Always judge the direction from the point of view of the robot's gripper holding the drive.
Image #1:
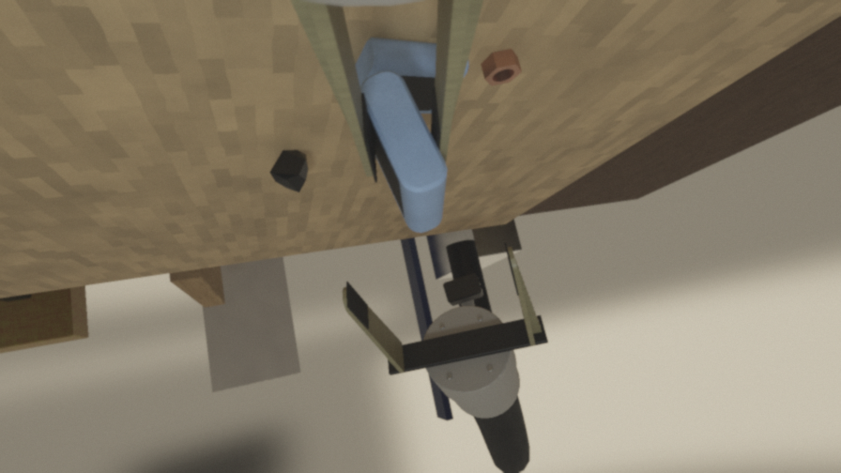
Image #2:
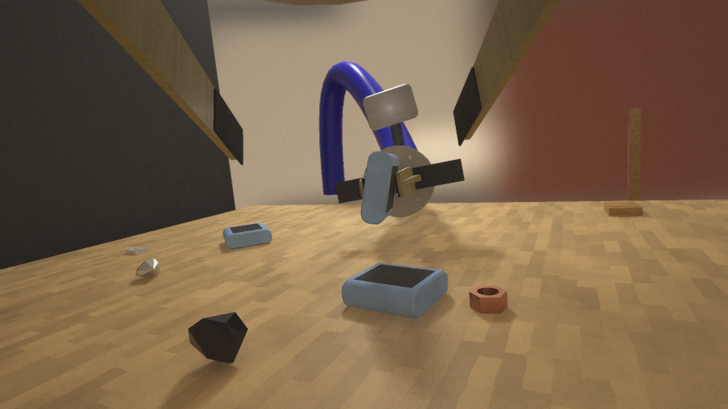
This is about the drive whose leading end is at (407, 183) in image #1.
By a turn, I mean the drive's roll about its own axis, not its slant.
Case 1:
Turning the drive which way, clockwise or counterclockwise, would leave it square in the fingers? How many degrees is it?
Clockwise, 19 degrees
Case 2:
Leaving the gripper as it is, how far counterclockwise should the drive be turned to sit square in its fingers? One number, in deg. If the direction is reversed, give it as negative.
-19
